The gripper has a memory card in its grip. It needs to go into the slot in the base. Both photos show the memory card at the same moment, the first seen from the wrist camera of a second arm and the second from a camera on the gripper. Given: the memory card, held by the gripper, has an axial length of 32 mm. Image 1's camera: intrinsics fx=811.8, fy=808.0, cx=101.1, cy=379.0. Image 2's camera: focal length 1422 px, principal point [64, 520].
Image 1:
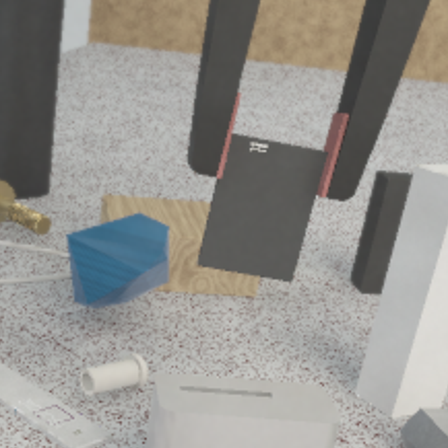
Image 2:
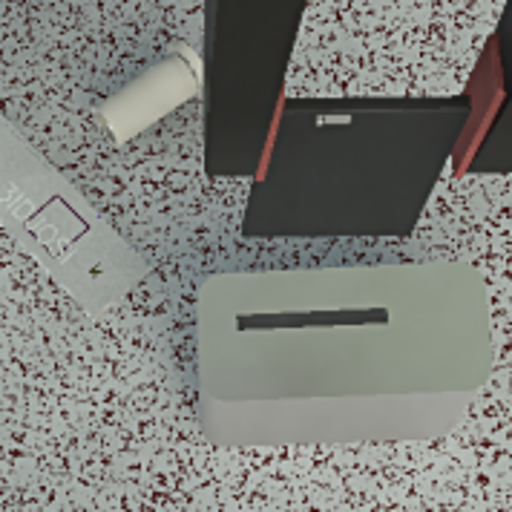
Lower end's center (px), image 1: [244, 273]
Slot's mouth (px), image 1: [226, 391]
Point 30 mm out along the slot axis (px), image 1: [246, 284]
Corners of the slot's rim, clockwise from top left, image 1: [179, 385], [271, 392], [273, 397], [180, 390]
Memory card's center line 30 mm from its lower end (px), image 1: [275, 150]
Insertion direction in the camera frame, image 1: [-0.09, 0.89, 0.45]
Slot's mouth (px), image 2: [311, 319]
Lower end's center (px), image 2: [325, 230]
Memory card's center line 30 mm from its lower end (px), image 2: [368, 112]
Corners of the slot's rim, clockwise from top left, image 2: [236, 314], [387, 307], [388, 323], [237, 330]
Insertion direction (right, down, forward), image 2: [0.09, 0.19, 0.98]
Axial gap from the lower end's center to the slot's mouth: 32 mm
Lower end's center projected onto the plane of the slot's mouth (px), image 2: [308, 307]
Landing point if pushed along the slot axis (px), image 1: [223, 387]
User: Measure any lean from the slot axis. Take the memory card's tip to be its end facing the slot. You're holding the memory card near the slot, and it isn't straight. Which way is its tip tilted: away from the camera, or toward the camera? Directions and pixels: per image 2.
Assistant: toward
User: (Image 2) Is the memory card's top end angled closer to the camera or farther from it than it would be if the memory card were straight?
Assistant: It's angled farther from the camera.
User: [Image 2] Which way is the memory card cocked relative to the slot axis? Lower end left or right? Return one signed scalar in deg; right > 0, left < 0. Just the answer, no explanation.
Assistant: -3.7
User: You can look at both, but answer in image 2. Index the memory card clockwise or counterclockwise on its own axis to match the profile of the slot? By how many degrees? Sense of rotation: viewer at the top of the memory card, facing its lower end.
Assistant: 0.0°
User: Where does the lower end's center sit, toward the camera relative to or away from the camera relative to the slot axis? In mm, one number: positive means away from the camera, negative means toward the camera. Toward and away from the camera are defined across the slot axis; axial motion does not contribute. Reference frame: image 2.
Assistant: 2
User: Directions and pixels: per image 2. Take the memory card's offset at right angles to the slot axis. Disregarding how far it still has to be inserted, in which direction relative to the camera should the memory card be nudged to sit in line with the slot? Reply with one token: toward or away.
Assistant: toward
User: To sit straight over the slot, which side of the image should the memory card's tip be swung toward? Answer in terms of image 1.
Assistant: Right
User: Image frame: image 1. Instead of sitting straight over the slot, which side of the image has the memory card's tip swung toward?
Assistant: Left
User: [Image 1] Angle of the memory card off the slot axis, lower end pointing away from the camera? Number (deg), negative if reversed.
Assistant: -6.5
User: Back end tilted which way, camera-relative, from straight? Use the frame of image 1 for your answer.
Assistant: Away from the camera.
